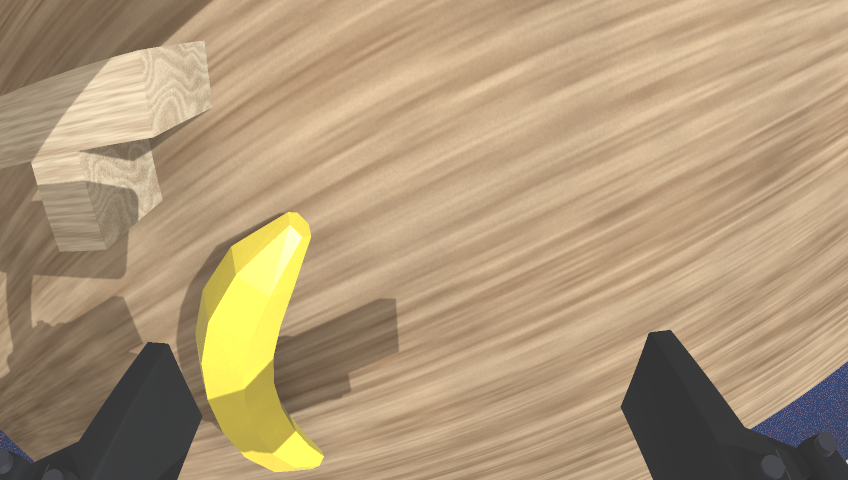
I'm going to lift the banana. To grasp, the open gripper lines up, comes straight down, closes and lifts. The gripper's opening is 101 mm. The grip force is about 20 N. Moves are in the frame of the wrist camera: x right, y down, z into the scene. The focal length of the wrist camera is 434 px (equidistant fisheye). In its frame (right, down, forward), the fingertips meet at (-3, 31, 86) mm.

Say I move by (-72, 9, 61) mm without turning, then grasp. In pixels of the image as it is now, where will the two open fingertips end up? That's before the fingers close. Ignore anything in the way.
(119, 340) and (353, 350)

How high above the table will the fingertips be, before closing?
8 mm

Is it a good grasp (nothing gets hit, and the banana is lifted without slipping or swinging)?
Yes
